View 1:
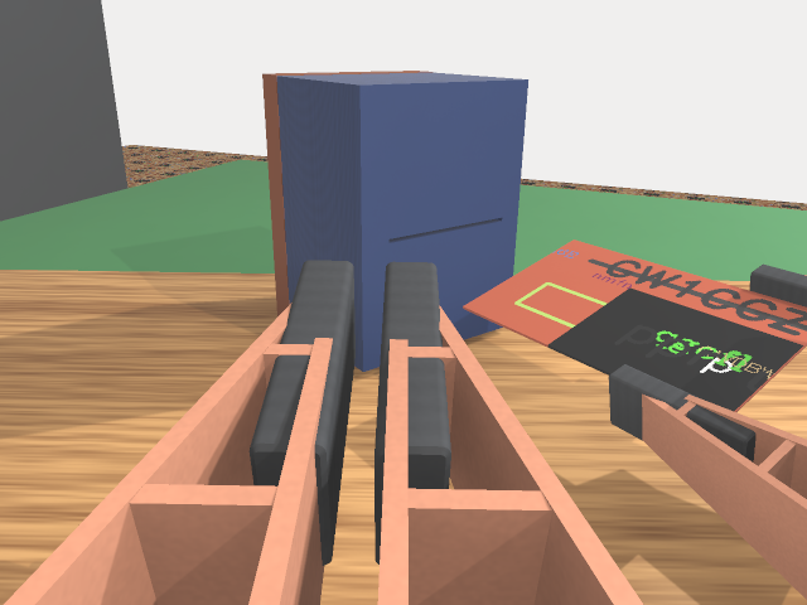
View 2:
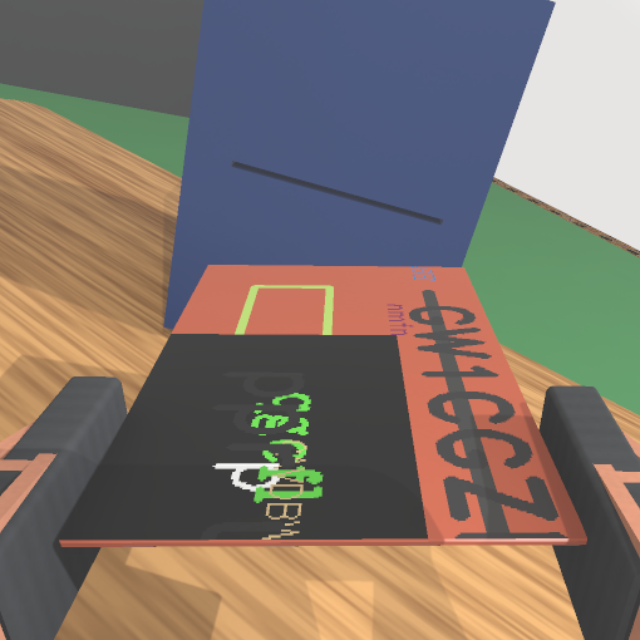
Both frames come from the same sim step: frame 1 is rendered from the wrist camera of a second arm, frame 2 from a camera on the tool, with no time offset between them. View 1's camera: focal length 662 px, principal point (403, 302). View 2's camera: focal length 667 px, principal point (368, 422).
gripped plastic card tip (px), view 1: (521, 272)
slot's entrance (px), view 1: (449, 229)
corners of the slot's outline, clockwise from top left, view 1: (391, 238), (500, 217), (500, 221), (391, 242)
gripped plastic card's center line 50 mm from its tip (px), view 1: (652, 319)
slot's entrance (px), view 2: (339, 193)
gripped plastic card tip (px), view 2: (337, 267)
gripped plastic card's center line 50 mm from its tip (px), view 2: (333, 378)
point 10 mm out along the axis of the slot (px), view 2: (338, 203)
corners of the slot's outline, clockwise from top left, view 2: (235, 161), (439, 218), (438, 224), (234, 167)
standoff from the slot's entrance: 35.5 mm
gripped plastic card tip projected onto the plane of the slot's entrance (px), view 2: (341, 223)
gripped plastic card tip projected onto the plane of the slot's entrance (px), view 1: (452, 246)

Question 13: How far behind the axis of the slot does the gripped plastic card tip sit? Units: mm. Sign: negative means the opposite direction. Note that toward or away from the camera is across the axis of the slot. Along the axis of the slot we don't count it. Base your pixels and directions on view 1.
4.8

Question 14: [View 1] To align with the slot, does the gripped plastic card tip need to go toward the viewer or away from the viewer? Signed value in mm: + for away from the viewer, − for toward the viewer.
-4.8

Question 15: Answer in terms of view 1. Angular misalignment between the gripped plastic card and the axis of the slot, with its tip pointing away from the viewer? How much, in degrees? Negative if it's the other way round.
-1

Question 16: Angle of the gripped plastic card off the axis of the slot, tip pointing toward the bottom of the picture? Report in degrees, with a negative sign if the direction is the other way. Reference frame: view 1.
0

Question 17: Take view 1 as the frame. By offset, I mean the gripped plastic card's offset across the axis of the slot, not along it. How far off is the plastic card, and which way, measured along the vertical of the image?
5.5 mm toward the bottom

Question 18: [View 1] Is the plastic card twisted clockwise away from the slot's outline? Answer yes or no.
No
